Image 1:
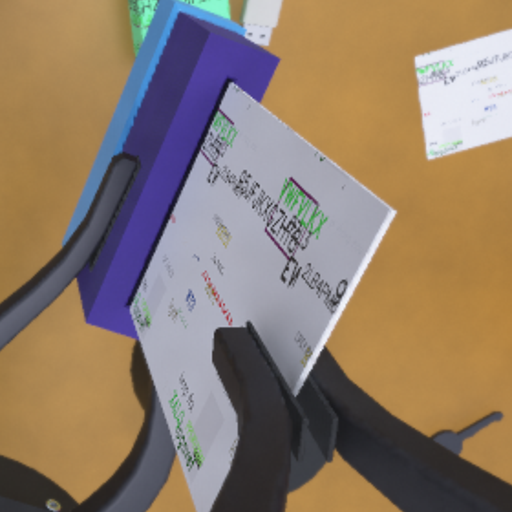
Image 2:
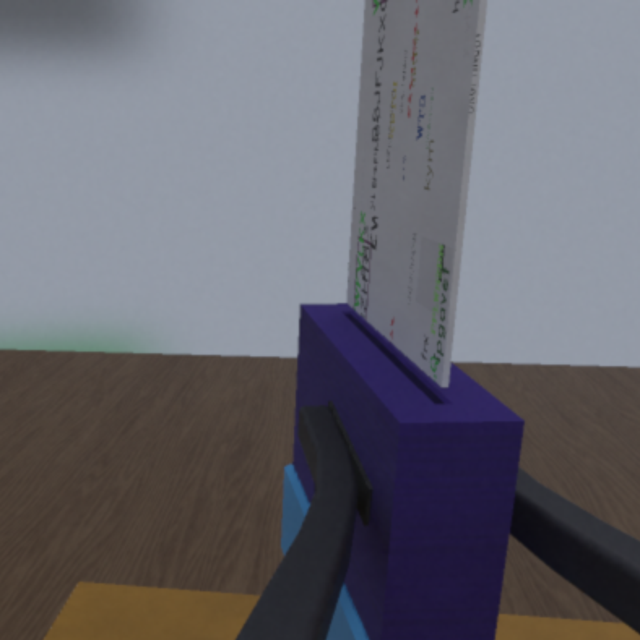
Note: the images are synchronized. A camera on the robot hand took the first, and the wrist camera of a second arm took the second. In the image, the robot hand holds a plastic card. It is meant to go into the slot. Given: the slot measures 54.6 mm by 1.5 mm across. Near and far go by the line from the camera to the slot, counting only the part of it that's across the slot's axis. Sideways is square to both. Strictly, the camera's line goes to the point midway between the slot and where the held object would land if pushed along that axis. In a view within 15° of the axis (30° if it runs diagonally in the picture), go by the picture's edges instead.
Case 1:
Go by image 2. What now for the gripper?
It's lined up and straight, so guide it straight in.
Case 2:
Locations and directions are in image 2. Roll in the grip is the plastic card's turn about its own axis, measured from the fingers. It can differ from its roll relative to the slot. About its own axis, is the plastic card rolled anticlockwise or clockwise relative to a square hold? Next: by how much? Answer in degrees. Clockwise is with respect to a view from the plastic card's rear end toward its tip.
Clockwise, 21°
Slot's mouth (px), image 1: (177,198)
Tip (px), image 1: (179,201)
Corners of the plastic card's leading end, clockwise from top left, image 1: (227,88), (231,90), (135,305), (131,303)
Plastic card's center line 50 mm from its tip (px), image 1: (232,290)
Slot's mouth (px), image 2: (386,348)
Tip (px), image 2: (387,338)
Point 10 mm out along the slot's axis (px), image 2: (390,288)
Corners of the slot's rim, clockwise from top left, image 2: (344,312), (351,312), (446,401), (435,401)
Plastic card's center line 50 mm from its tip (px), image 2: (413,4)
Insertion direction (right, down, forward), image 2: [0.00, 0.95, 0.31]
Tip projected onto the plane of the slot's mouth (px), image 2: (386,348)
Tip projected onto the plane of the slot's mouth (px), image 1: (177,199)
